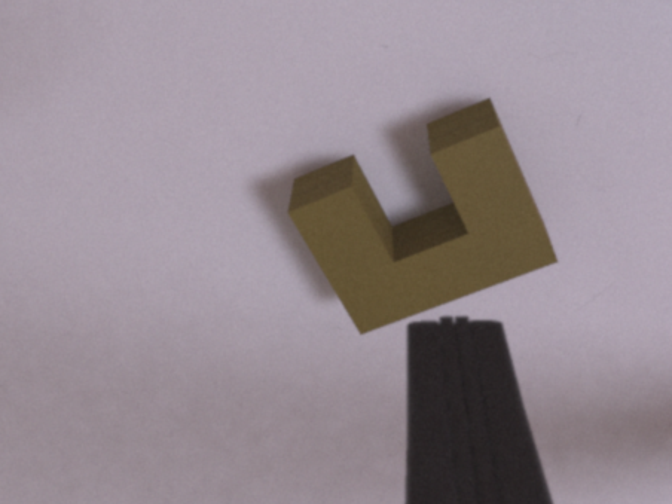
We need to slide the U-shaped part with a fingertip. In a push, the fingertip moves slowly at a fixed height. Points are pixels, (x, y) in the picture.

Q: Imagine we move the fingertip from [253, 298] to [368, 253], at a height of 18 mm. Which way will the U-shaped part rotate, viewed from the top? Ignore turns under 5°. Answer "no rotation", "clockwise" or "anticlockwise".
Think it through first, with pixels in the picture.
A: In the picture, it goes mostly right.
The center of mass is at [427, 226]. Projected to the push's height, it's at [427, 232].
The push's line passes through the center of mass.
Pushing right, through the center of mass, slides it with almost no turn.
Answer: no rotation
